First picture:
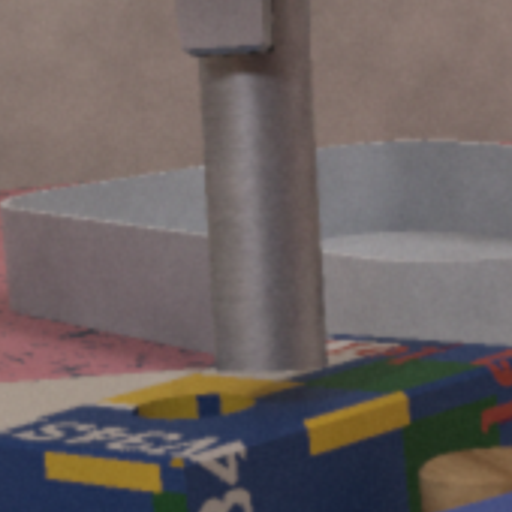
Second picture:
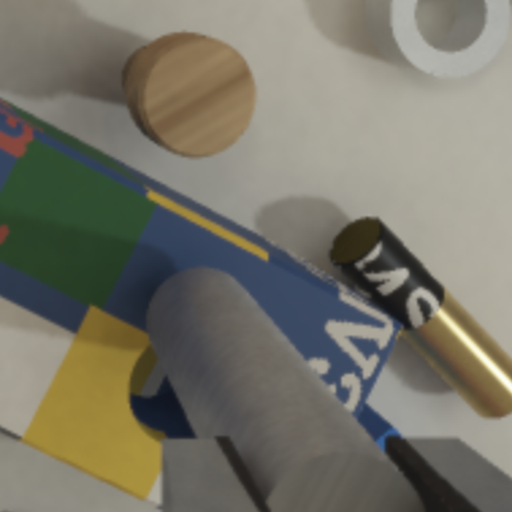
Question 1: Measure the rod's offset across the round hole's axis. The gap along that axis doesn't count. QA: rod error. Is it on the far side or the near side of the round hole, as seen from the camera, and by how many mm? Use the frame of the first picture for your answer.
Near side, 4.1 mm
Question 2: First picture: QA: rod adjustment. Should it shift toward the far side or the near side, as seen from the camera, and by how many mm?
Far side, 4.1 mm
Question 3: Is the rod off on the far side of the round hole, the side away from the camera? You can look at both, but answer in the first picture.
No
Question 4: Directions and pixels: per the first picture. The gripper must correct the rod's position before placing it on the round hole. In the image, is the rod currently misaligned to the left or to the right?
To the right
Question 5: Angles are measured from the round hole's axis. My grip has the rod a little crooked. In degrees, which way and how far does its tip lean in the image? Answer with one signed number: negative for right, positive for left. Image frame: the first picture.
2°
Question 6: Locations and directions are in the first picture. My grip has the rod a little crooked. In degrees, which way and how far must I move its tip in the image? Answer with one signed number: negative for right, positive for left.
-2°
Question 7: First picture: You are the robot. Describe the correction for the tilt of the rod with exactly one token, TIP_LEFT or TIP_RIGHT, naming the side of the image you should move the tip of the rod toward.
TIP_RIGHT
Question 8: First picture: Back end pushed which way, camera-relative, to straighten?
Toward the camera.
